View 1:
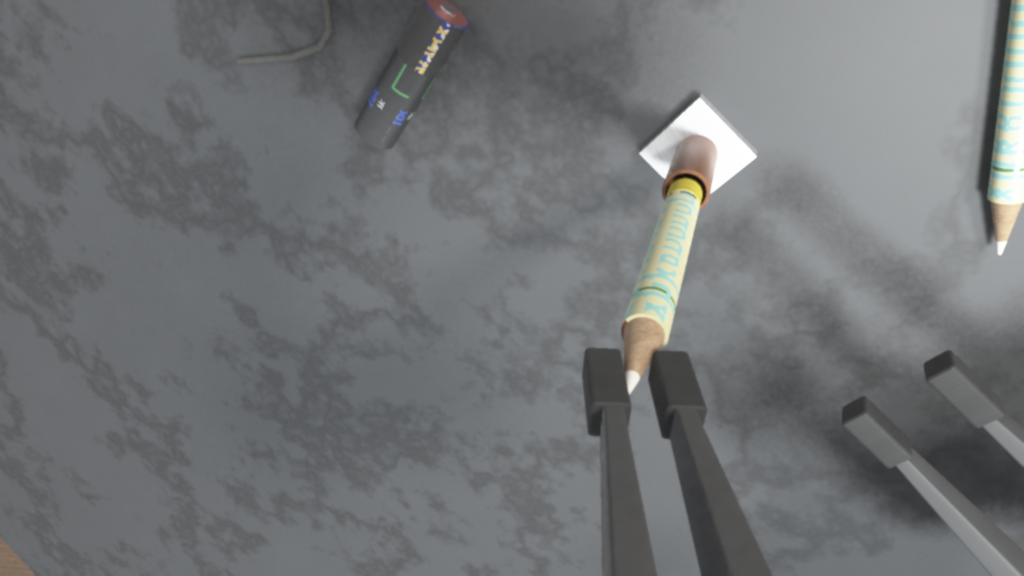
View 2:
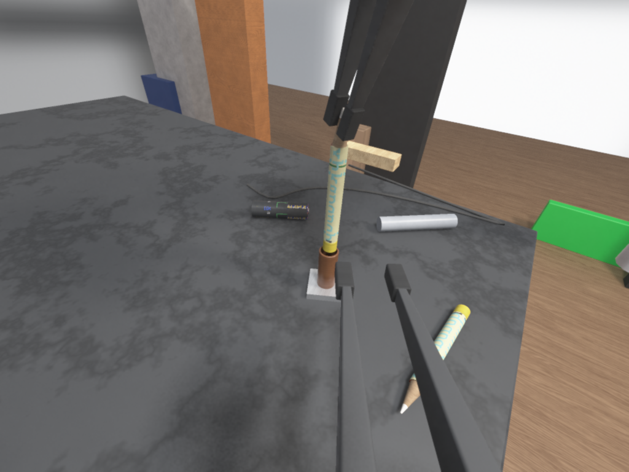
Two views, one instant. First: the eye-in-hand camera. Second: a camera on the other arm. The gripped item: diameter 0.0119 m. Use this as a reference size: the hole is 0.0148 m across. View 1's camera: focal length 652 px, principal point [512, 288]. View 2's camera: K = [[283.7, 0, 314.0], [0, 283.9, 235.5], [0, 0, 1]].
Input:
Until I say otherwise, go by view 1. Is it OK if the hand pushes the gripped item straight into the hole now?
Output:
Yes. It's lined up and straight, so guide it straight in.

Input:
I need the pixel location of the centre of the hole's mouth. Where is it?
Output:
[685, 192]

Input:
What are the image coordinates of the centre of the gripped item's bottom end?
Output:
[685, 193]

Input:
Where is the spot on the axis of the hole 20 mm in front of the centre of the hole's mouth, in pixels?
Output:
[679, 214]

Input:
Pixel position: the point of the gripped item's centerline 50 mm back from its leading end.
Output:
[666, 256]

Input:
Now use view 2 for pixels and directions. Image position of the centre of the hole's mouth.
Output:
[329, 250]

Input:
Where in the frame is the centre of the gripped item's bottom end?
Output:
[329, 248]

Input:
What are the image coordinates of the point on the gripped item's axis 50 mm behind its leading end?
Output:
[334, 198]

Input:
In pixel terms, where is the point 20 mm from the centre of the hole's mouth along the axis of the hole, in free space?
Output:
[330, 232]

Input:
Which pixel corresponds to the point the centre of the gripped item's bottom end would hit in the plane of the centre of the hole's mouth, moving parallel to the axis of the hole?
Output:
[329, 250]

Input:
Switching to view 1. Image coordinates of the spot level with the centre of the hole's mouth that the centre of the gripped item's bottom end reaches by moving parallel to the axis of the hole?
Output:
[685, 191]
